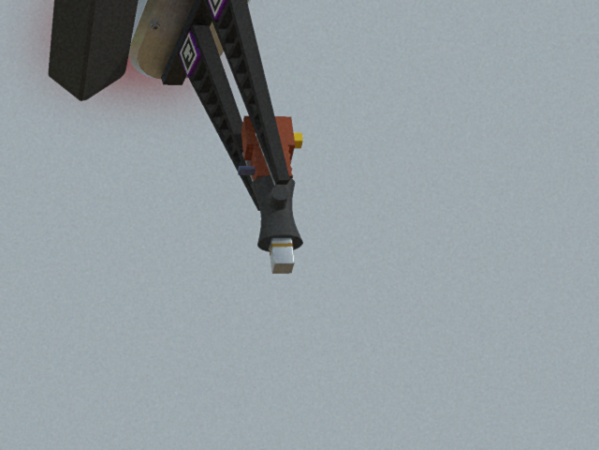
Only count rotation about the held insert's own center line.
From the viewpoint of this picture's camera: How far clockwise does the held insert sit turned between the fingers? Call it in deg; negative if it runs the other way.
-15.2

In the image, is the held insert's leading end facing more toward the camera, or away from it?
toward
